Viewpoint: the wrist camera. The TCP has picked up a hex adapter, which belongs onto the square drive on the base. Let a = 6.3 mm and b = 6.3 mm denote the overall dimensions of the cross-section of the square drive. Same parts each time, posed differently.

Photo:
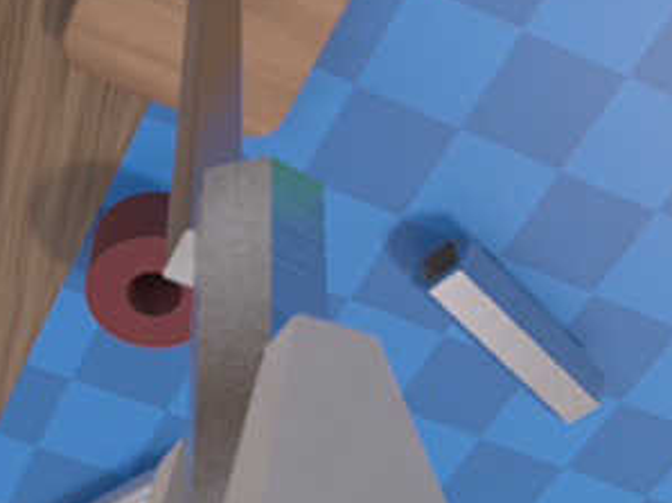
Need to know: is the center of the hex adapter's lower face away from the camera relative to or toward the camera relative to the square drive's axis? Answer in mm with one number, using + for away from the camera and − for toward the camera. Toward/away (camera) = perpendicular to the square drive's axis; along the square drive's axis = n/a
-9.6

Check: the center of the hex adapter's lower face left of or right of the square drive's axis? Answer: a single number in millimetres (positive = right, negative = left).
+5.4
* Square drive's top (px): (203, 263)

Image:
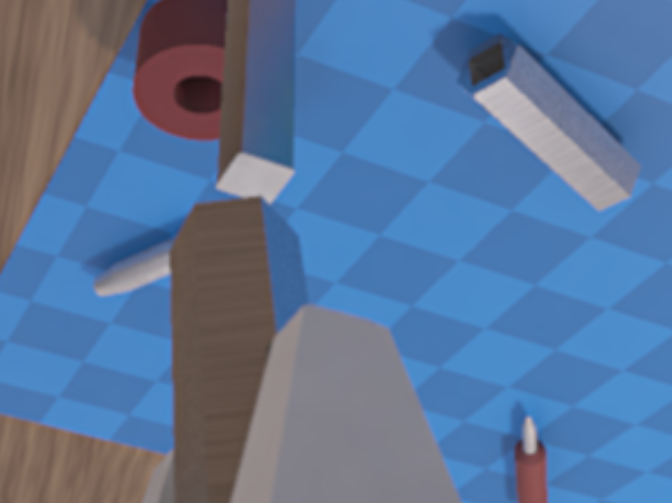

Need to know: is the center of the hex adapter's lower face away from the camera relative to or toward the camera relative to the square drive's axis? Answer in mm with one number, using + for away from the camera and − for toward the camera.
-0.8

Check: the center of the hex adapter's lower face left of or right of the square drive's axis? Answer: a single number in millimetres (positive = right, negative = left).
-1.9
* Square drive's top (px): (254, 179)
